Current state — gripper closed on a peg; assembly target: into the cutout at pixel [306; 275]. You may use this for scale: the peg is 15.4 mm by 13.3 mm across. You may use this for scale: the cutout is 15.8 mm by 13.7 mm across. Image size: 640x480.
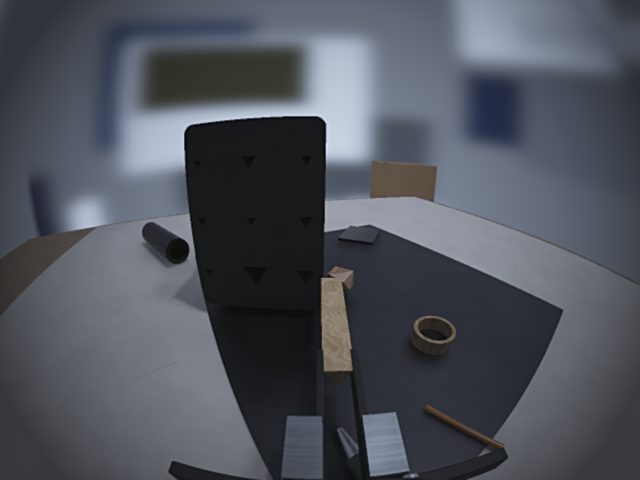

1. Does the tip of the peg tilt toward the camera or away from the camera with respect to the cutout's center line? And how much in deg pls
0°

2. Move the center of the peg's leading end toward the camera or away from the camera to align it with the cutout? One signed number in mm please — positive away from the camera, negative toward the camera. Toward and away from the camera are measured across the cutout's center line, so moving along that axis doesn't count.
-2

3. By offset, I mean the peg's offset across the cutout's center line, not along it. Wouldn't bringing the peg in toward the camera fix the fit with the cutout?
Yes

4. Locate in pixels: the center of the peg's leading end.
(330, 282)

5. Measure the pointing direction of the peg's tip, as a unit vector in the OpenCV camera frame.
[0.00, -0.34, 0.94]

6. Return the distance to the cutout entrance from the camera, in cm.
20.9 cm

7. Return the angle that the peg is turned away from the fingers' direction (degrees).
0°

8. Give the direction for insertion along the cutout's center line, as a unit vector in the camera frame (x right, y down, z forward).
[0.01, -0.34, 0.94]

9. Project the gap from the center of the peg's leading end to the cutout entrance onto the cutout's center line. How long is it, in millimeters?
7 mm

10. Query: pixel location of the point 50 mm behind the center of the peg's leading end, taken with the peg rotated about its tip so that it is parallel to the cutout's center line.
(333, 321)

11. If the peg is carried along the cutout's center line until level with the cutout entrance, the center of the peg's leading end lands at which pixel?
(330, 278)

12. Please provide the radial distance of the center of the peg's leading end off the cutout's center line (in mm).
20 mm
